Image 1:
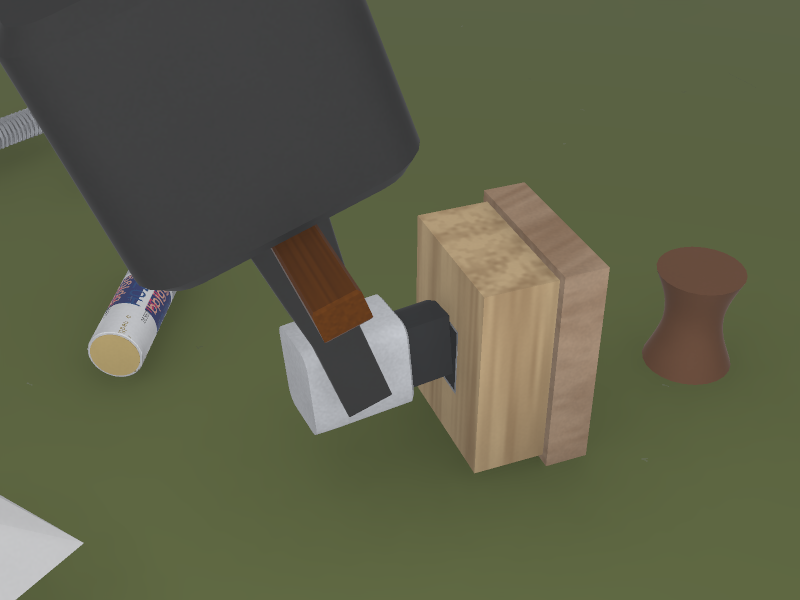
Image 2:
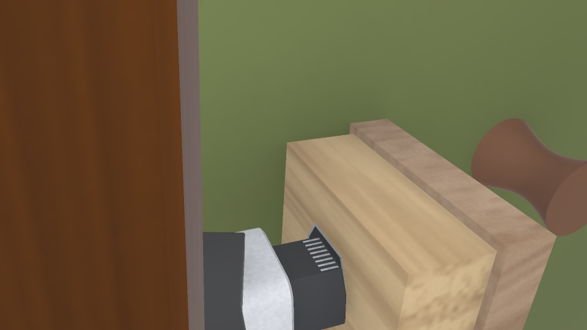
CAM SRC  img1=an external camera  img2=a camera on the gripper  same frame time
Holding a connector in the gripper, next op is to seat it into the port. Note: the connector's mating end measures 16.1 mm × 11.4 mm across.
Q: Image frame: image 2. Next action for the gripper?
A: Swing the connector's rear end 5 deg nearer to the camera, pivoting on its leading end. Turn it 3 deg clockwise, as seen from its rear end. Move the connector 2.4 mm toward the top of the picture and 3.7 mm further from the camera. Then slide it straight in.
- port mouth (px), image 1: (445, 348)
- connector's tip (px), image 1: (440, 331)
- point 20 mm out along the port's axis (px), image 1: (363, 367)
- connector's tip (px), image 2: (330, 274)
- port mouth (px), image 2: (324, 263)
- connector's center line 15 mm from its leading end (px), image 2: (258, 291)
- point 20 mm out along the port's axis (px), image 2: (233, 284)
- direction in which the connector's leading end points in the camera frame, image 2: [0.95, -0.16, 0.28]
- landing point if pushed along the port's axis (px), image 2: (334, 273)
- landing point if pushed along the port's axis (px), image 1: (444, 330)

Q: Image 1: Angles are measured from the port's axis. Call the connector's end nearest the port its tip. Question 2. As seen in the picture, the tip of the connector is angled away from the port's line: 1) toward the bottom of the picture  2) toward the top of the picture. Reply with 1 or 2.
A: 2
